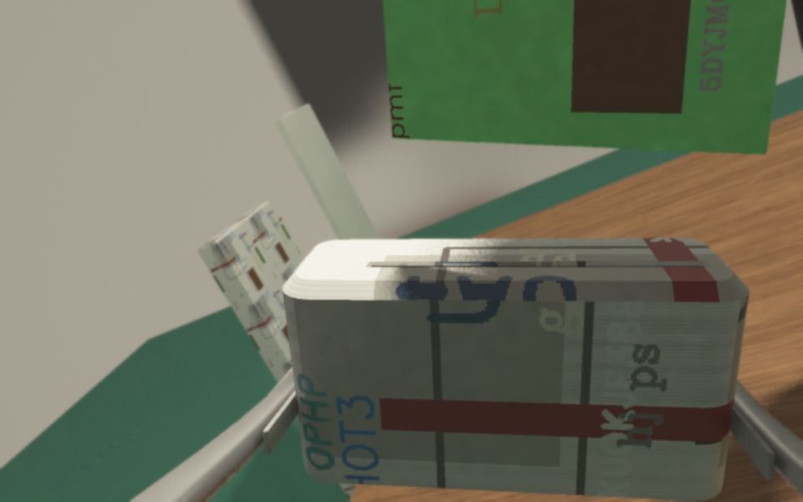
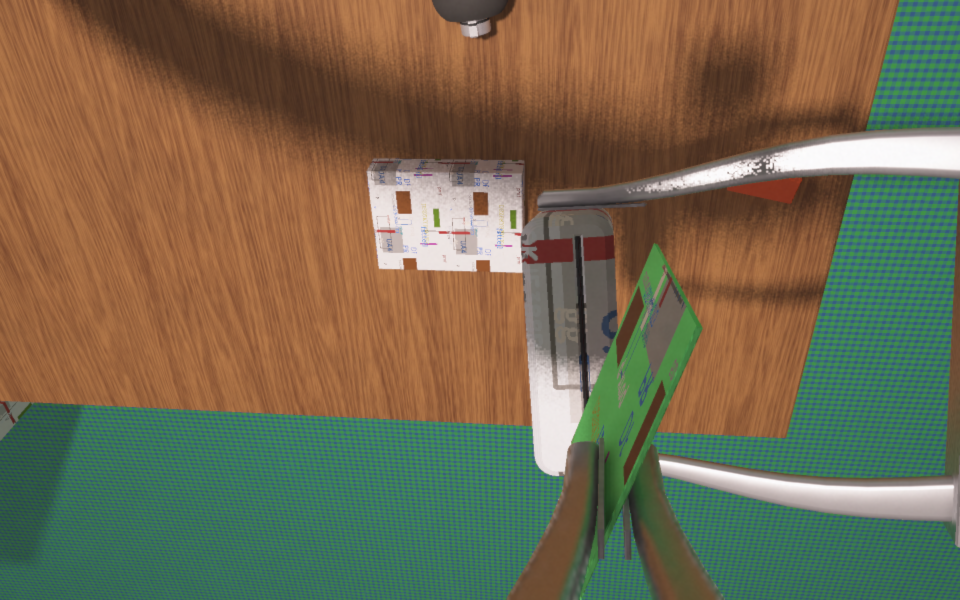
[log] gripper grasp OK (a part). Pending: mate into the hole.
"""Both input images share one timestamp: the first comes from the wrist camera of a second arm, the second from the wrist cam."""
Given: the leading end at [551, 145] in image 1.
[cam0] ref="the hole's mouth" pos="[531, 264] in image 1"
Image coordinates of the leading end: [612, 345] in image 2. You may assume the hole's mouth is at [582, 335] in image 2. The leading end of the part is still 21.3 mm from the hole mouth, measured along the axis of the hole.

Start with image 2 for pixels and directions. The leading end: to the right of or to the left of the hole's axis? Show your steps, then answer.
Leading end at [612, 345], hole at [582, 335]
Gap along the axis ≈ 21.3 mm
Pushed straight in, it lands at [612, 326]
Its miss has a component of 29.1 px to the right
Scale that way ≈ 3.7 px/mm
Offset = 29.1 / 3.7 = 7.9 mm
Answer: Right

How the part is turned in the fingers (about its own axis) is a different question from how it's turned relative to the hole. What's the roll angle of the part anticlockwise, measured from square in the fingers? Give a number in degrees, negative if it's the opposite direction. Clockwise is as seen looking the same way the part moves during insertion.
-23

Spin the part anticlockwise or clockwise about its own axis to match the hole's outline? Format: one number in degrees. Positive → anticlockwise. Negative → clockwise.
24

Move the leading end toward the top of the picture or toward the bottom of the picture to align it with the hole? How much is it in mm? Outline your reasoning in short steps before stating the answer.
Leading end at [612, 345], hole at [582, 335]
Gap along the axis ≈ 21.3 mm
Pushed straight in, it lands at [612, 326]
Its miss has a component of 9.8 px toward the top of the picture
Scale that way ≈ 3.56 px/mm
Offset = 9.8 / 3.56 = 2.8 mm
Answer: Down, 2.8 mm

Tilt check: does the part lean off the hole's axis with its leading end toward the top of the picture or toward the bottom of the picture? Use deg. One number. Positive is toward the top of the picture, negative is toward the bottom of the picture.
1

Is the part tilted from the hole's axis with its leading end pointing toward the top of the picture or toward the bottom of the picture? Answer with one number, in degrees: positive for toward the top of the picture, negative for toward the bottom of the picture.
1
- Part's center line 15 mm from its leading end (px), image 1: [553, 35]
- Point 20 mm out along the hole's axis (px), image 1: [532, 144]
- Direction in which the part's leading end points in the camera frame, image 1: [0.06, 0.94, 0.33]
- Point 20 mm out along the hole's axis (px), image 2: [580, 354]
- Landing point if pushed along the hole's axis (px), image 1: [548, 282]

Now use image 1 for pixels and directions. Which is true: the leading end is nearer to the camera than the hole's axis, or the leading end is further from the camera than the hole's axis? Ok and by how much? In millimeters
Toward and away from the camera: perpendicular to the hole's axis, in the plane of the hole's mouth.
Nearer, 7.9 mm
